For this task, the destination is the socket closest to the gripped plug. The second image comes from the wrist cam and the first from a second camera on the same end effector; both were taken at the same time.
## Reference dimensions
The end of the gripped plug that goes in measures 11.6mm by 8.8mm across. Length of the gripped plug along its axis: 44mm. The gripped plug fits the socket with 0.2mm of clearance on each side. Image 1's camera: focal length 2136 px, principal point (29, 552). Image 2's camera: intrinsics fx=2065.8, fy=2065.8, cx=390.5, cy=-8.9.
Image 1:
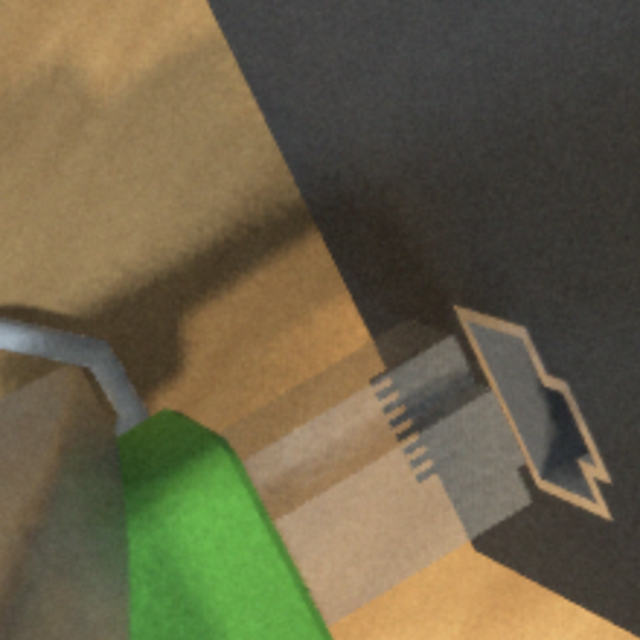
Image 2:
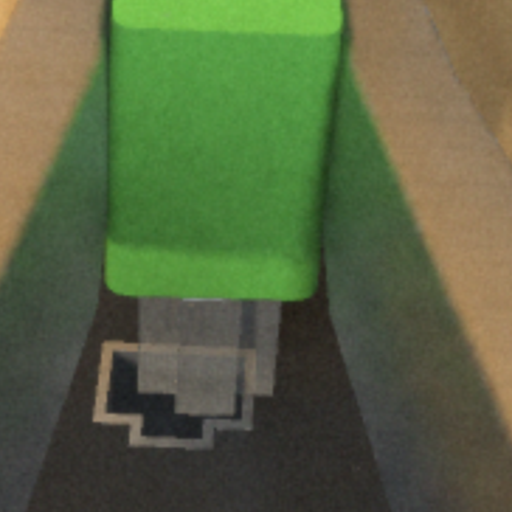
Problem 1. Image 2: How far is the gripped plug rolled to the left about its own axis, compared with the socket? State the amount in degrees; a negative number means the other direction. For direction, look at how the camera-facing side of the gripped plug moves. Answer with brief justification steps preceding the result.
Across its leading end, its midline runs from (139, 364) to (272, 367)
Matched to the socket, that would run from (139, 361) to (272, 369)
So it's rolled about 3° to the right
=> -3

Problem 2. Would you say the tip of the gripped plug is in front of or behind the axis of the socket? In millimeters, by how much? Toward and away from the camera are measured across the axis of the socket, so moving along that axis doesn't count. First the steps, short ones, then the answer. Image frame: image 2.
Image 2: leading end at (205, 365), socket at (176, 385)
Image 1: leading end at (471, 408), socket at (532, 411)
Let g be the gap along the axis, d the offset away from image 2's camera, and s the offset to the right in image 2
s ≈ 2.5 mm
In image 2 it looks 1.6 mm out along the axis: 0.6 g + 0.8 d - 0.01 s = 1.6
In image 1 it looks 2.8 mm out along the axis: 0.94 g + 0.31 d - 0.13 s = 2.8
Solving: g = 3.5 mm, d = -0.6 mm
=> in front, 0.6 mm

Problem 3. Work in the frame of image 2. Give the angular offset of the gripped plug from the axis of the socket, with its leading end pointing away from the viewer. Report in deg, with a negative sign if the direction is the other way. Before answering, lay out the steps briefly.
If it were straight, the gripped plug would be seen about 37° from end-on
It's seen about 39° from end-on
Its rear end leans 39 - 37 = 2° away from the viewer, so its leading end points toward the viewer
=> -2
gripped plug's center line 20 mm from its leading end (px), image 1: (188, 580)
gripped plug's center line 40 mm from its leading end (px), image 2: (225, 21)
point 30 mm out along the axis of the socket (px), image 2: (179, 152)
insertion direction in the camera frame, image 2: [-0.08, 0.74, 0.67]
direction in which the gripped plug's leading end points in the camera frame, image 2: [-0.10, 0.76, 0.64]
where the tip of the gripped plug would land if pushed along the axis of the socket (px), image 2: (205, 390)
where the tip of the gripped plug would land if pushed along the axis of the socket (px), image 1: (519, 377)
